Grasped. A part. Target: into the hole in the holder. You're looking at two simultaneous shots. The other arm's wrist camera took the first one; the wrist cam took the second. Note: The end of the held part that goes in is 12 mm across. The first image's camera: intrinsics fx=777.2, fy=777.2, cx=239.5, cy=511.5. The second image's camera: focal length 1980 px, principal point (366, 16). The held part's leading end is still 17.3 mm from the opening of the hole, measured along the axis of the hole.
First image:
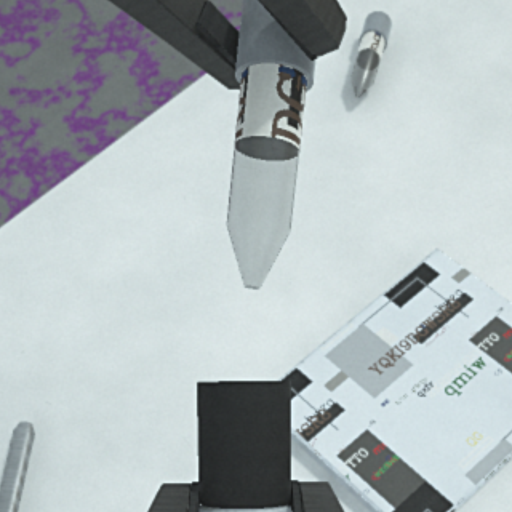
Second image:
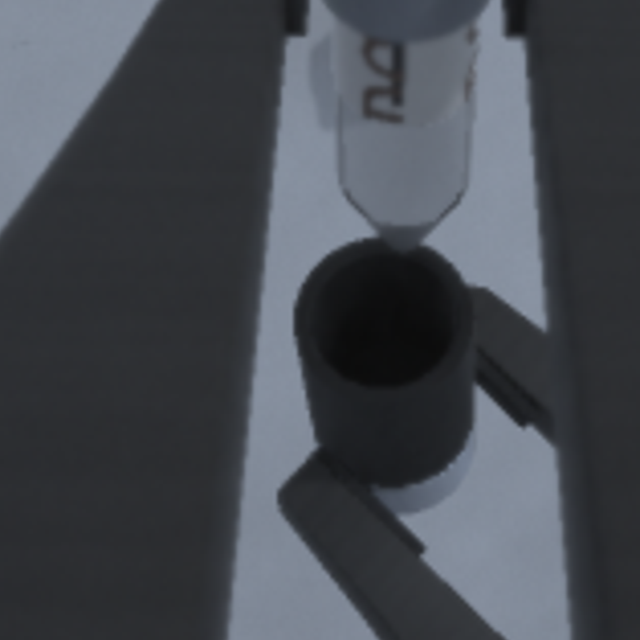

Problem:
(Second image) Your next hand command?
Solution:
Tilt the part's tail end 3.0 degrees left and 6.7 degrees toward the camera, pivoting on its tip. Shift the part 2.6 mm left. Then push it straight in.
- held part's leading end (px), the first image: (252, 287)
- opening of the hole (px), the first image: (243, 381)
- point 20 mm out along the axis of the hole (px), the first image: (242, 274)
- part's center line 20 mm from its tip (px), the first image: (263, 177)
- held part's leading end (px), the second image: (403, 238)
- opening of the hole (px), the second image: (383, 317)
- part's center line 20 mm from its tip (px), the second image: (404, 106)
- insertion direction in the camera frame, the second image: [0.05, 0.55, 0.83]
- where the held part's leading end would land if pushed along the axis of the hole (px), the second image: (409, 317)
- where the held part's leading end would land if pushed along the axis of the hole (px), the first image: (253, 381)
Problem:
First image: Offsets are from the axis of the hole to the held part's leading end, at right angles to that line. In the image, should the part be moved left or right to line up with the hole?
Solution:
Left
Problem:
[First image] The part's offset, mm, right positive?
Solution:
1.8 mm
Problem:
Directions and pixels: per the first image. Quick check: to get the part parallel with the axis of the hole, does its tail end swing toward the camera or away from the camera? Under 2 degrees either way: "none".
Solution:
toward
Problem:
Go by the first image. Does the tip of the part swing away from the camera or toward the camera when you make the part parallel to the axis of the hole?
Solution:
away
